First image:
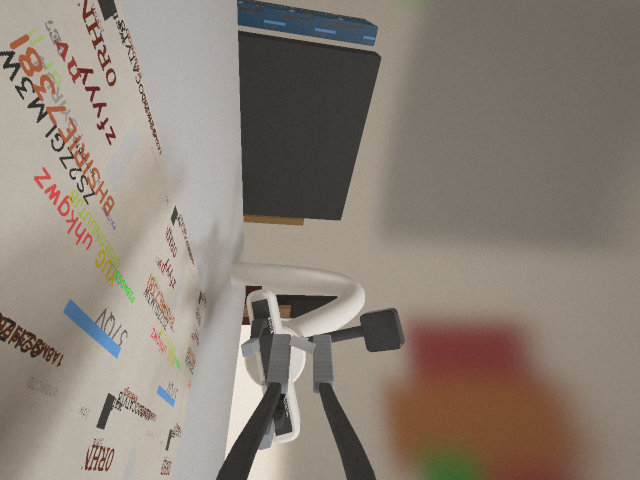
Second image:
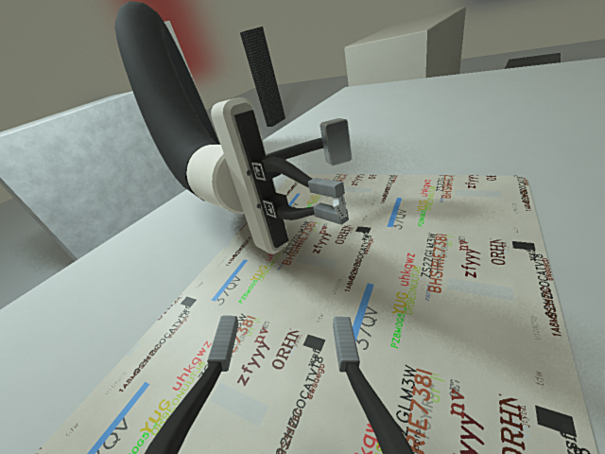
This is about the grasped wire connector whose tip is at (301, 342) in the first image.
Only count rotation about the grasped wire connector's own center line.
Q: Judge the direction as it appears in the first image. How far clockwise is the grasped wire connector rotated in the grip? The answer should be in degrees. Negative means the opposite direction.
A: 20.8
